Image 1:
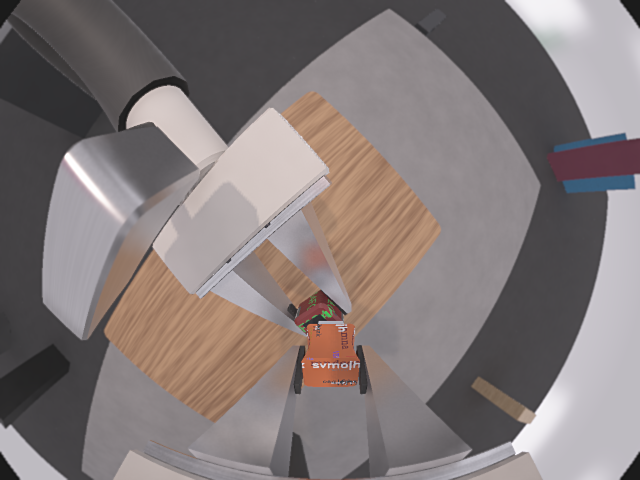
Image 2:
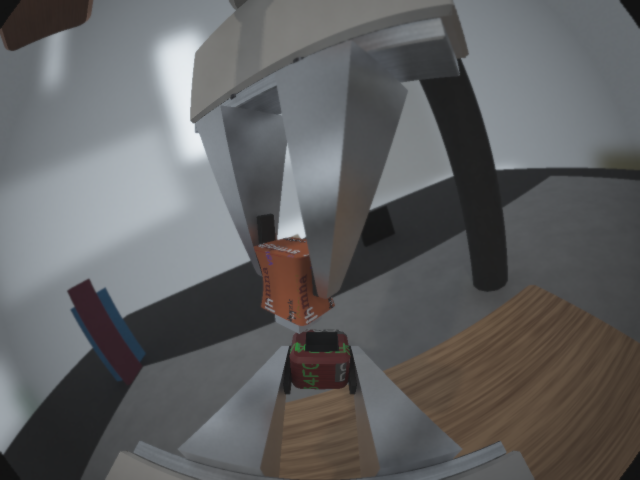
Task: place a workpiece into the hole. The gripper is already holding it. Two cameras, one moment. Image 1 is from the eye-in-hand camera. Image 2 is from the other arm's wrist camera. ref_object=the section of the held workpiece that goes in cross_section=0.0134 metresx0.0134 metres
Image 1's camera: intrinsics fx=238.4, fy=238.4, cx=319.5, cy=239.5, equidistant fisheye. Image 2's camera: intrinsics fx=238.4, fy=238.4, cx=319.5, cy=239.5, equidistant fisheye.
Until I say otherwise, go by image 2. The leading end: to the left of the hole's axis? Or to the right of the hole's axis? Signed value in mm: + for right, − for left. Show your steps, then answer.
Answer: Leading end at (298, 321), hole at (321, 341)
Gap along the axis ≈ 10.1 mm
Pushed straight in, it lands at (299, 340)
Its miss has a component of 22.1 px left
Scale that way ≈ 2.34 px/mm
Offset = 22.1 / 2.34 = 9.4 mm
So: -9.4
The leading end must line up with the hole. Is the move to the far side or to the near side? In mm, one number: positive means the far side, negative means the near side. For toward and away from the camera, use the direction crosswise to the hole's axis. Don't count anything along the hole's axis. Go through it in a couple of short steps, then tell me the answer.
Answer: Image 2: leading end at (298, 321), hole at (321, 341)
Image 1: leading end at (330, 330), hole at (318, 326)
Let g be the gap along the axis, d the offset away from image 2's camera, and s the offset to the right in image 2
s ≈ -9.5 mm
In image 2 it looks 8.2 mm out along the axis: 0.79 g + 0.62 d + 0.04 s = 8.2
In image 1 it looks 7.0 mm across the axis (right is positive): 0.75 d - 0.66 s = 7.0
Solving: g = 10.1 mm, d = 1.0 mm
So: -1.0
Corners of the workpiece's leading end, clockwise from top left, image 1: (319, 321), (342, 321), (342, 338), (319, 338)
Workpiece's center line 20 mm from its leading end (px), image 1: (330, 355)
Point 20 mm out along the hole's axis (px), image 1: (315, 349)
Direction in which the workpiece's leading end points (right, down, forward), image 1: [0.04, -0.28, 0.96]
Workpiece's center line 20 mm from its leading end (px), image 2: (295, 277)
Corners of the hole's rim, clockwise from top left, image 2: (306, 332), (337, 332), (339, 351), (304, 351)
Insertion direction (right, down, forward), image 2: [0.00, 0.97, 0.24]
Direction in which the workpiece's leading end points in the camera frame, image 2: [0.04, 0.97, 0.23]
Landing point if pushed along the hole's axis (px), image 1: (331, 319)
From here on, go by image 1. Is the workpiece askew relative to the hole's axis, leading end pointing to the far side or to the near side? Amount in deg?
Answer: 1° to the far side
